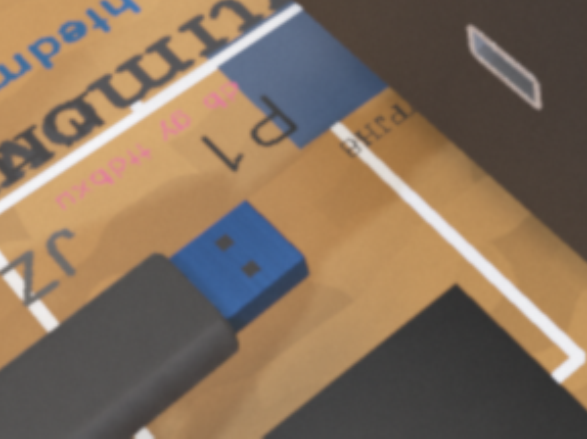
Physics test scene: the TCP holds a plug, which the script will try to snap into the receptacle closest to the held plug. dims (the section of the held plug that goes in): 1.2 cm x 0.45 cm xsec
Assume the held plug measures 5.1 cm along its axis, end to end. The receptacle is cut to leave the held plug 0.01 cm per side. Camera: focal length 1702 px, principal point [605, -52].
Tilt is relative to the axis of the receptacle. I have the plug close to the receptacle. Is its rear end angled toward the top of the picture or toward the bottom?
Bottom

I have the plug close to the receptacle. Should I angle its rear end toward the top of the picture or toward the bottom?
Top

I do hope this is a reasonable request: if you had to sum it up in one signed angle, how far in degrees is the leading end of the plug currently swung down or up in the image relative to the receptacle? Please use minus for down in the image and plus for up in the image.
+1.5°
